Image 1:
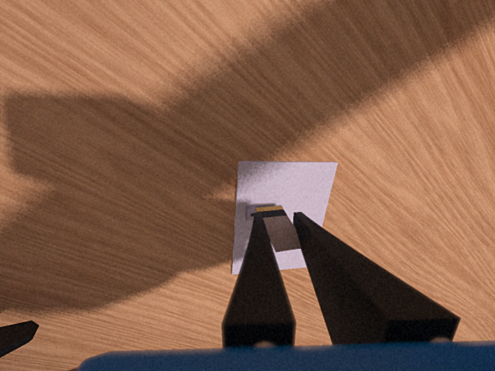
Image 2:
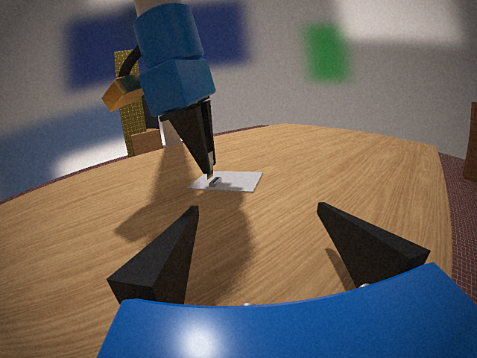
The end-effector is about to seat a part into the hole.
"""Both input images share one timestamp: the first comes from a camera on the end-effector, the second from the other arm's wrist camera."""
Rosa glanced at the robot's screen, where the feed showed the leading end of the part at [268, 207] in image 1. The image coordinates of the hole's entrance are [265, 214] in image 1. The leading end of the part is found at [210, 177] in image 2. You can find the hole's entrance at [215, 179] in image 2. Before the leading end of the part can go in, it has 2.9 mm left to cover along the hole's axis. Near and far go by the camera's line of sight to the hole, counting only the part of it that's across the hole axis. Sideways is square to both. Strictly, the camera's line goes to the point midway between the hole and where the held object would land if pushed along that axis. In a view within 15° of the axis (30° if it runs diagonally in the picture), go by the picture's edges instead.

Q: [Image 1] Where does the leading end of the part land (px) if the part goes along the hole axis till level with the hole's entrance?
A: [267, 205]

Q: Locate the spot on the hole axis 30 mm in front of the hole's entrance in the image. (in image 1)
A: [279, 242]

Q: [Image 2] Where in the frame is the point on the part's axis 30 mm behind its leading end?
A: [210, 156]

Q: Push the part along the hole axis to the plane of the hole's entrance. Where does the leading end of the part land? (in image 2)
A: [210, 179]

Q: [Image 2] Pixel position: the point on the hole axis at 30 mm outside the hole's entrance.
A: [212, 158]

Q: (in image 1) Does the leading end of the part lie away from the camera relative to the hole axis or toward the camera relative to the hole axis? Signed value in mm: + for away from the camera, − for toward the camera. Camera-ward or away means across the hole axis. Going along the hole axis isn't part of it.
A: -6.1

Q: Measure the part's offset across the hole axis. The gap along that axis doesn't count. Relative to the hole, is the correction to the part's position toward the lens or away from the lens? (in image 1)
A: Away from the lens

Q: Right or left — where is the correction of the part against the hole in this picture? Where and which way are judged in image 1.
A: Left

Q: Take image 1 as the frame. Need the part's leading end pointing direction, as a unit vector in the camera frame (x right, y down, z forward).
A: [-0.26, -0.53, 0.80]

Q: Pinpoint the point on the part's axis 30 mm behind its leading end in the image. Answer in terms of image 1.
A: [286, 240]

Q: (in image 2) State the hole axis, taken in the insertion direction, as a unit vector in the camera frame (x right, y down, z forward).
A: [0.09, 0.92, 0.37]

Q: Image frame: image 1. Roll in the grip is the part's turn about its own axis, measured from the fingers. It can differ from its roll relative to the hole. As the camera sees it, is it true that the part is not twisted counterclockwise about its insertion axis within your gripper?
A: Yes

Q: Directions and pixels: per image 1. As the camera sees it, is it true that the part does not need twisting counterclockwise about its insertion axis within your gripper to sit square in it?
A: No

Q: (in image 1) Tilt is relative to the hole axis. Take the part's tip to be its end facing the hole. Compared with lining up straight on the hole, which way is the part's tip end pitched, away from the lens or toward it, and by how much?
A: Toward the lens, 9°

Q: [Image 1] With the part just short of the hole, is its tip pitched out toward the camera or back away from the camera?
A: Out toward the camera

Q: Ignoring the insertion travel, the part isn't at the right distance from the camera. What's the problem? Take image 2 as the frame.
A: It's too far from the camera.

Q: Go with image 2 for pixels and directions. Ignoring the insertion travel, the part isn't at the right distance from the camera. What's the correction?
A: Bring it closer to the camera.
